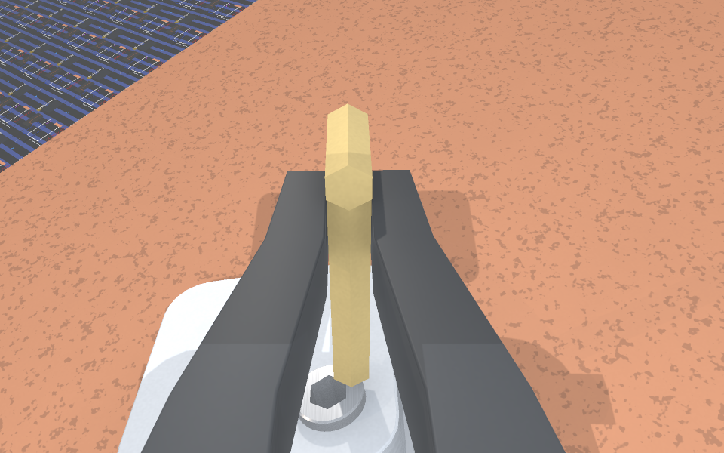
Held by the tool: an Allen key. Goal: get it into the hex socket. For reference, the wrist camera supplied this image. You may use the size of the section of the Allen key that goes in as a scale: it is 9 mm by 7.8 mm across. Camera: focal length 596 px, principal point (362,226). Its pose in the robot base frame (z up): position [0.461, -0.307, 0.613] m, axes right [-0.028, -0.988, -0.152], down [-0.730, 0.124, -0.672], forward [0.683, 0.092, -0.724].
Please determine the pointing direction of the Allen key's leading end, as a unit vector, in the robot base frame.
[-0.17, 0.16, -0.97]
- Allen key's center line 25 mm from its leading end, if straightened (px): (330,290)
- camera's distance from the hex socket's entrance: 13.6 cm

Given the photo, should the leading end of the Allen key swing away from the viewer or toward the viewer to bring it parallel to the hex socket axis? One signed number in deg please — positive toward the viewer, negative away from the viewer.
3
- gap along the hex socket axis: 0.7 mm
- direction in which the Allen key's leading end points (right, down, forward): [0.00, 0.80, 0.60]
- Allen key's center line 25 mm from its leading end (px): (350,290)

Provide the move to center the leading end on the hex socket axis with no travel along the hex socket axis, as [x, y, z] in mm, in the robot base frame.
[-4.1, 5.2, 0.8]

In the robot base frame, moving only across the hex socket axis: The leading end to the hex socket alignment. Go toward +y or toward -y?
+y
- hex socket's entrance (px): (328,391)

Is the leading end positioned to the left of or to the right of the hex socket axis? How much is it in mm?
6.1 mm right

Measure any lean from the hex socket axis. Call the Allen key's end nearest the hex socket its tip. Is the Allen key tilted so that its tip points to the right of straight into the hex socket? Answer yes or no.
no

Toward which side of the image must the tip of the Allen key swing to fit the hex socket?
Right

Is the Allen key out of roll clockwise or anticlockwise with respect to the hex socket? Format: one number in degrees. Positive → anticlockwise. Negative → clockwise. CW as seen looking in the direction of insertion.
0

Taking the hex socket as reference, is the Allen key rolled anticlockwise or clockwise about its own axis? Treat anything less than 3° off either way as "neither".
neither
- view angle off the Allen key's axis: 39°
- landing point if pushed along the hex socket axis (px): (351,374)

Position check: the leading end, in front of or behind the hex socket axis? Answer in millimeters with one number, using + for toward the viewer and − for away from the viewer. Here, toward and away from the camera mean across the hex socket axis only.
-2.7

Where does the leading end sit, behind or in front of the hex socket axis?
behind
